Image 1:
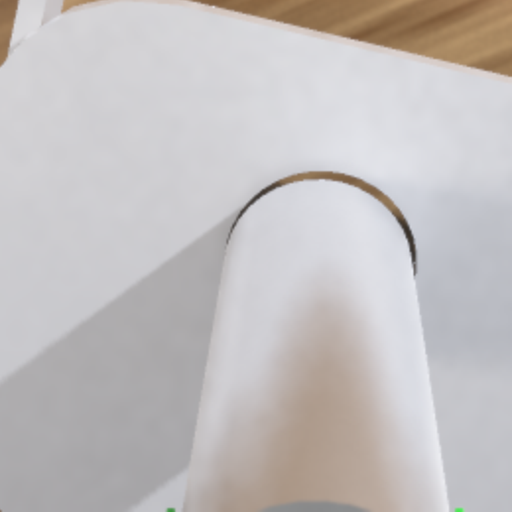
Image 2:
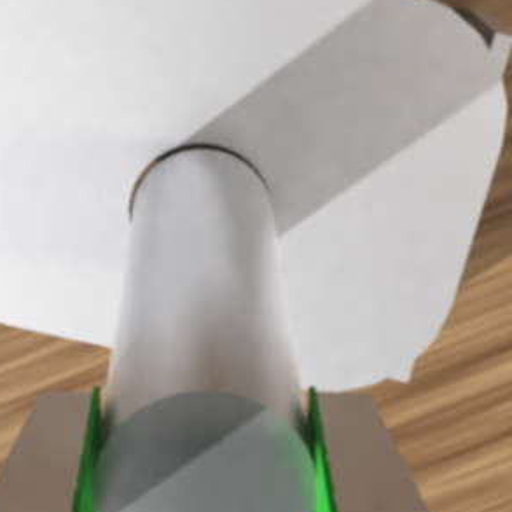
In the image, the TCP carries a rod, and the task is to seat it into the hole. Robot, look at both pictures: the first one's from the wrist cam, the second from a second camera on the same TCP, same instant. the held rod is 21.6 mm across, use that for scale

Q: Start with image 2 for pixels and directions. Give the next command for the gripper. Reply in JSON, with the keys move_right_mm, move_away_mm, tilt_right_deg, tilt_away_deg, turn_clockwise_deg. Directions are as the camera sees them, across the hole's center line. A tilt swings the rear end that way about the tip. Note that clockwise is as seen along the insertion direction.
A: {"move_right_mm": -0.3, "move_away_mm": 0.0, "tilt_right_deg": 0, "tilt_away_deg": 0, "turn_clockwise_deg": 0}
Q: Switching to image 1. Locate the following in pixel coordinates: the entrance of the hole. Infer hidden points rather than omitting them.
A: [320, 262]
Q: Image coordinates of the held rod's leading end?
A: [317, 268]
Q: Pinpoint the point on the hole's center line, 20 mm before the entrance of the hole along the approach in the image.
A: [321, 338]
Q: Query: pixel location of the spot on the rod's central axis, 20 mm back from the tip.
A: [317, 346]
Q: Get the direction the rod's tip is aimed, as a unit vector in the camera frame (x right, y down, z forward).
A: [0.01, -0.20, 0.98]
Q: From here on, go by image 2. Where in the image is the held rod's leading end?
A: [202, 215]
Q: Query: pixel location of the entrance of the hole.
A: [200, 211]
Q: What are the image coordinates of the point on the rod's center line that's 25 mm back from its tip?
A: [203, 290]
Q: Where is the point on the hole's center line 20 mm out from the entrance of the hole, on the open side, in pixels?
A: [199, 268]
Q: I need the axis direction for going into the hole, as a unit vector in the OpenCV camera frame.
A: [0.00, -0.20, 0.98]
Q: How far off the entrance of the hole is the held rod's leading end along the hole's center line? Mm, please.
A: 1.8 mm
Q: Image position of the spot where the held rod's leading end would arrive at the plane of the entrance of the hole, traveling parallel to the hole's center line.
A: [202, 211]
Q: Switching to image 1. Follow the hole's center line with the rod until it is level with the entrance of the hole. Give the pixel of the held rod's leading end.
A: [317, 262]
